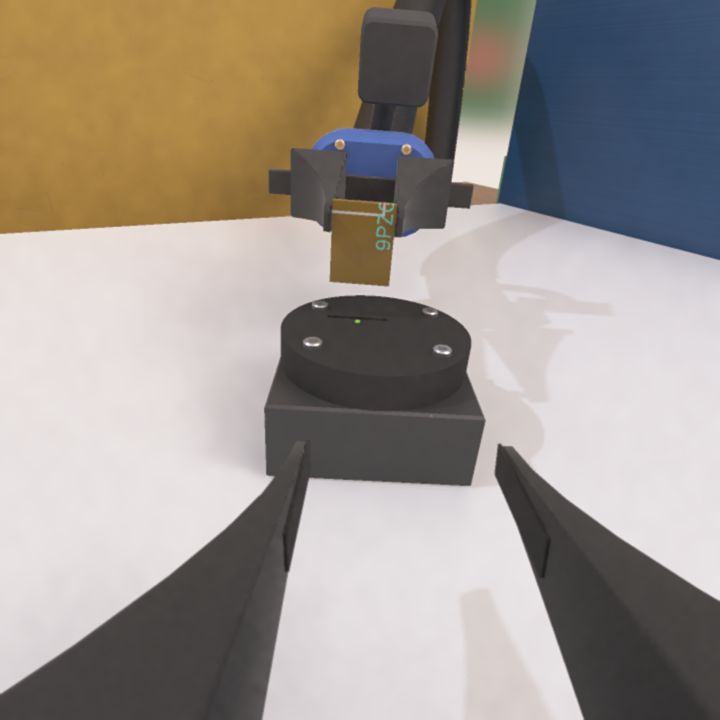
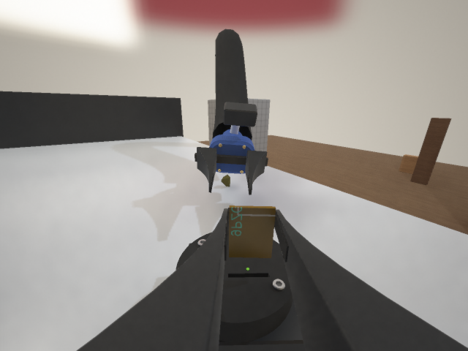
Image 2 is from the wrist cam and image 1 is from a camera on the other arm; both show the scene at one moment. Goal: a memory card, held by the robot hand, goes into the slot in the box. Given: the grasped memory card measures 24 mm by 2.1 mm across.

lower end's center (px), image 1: [359, 283]
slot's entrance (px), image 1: [357, 317]
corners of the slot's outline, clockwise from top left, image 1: [328, 314], [387, 318], [387, 320], [327, 317]
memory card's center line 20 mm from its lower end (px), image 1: [362, 233]
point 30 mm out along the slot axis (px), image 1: [362, 246]
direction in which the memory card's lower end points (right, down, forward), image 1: [-0.07, 0.88, 0.47]
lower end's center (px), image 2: [249, 256]
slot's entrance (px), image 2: [248, 275]
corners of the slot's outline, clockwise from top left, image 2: [228, 273], [268, 273], [269, 276], [228, 277]
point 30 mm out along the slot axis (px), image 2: [250, 232]
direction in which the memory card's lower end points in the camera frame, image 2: [-0.01, 0.94, 0.33]
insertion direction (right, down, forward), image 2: [-0.01, 0.94, 0.33]
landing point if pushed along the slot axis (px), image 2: [249, 276]
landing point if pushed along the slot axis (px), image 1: [357, 316]

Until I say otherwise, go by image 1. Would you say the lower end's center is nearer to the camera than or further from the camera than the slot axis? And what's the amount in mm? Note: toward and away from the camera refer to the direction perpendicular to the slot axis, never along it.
0.9 mm further

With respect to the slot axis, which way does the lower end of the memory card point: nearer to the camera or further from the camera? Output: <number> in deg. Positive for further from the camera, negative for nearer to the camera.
0.0

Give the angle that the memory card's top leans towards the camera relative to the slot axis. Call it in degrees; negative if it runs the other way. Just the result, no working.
0.0

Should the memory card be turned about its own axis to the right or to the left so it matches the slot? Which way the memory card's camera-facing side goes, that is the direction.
right

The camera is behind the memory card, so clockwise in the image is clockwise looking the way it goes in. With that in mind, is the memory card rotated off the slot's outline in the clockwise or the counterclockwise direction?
It's rotated off in the clockwise direction.

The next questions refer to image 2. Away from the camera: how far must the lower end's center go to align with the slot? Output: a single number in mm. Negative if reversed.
0.8
